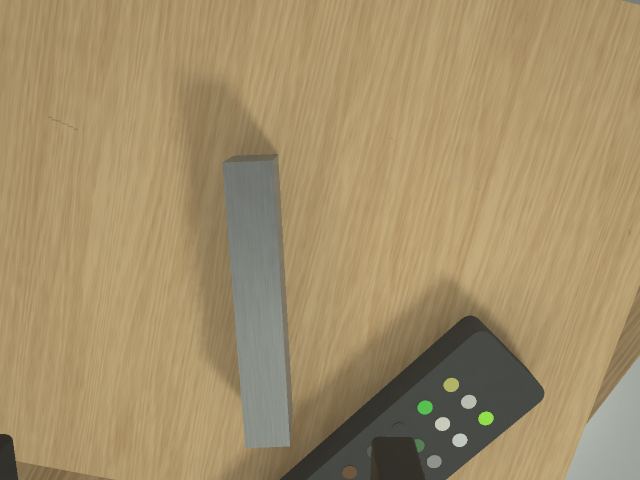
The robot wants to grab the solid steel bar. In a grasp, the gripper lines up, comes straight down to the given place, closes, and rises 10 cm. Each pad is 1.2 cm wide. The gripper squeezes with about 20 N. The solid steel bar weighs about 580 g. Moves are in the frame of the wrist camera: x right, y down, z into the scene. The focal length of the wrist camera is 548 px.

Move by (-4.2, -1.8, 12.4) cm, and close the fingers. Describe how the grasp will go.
A finger hits the solid steel bar on the way in.
